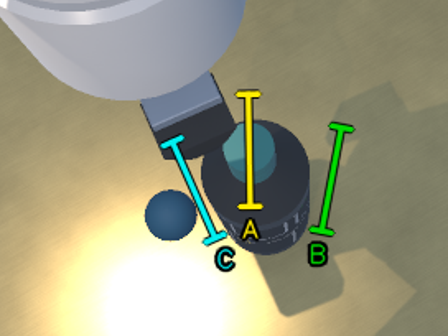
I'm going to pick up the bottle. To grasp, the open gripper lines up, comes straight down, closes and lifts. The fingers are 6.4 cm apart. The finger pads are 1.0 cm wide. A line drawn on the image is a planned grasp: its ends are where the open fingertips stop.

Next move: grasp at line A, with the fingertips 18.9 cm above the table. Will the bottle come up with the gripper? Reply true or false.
true
